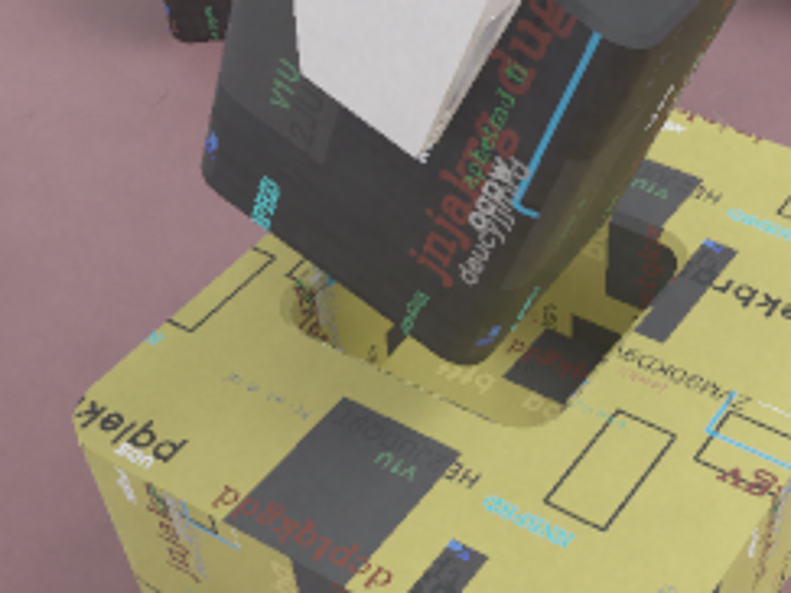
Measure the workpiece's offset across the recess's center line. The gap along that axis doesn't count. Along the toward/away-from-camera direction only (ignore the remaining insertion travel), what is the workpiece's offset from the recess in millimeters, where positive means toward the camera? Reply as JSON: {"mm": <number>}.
{"mm": 7}

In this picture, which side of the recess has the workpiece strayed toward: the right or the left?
It has strayed toward the left.

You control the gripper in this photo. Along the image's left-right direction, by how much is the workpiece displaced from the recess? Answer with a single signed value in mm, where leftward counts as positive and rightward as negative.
+8 mm

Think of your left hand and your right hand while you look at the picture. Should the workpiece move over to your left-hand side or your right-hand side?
It should move over to the right-hand side.

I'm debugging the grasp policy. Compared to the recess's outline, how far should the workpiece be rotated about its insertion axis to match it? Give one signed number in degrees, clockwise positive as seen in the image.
3°

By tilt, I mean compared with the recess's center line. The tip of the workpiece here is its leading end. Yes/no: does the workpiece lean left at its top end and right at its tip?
no

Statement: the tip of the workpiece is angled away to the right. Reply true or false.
false

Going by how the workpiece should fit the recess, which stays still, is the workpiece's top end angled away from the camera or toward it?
The top end is angled 10 degrees toward the camera.

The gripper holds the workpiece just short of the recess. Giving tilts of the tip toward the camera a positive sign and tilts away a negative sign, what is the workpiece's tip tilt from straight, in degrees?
-10°

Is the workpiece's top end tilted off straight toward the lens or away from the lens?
Toward the lens, 10 degrees.
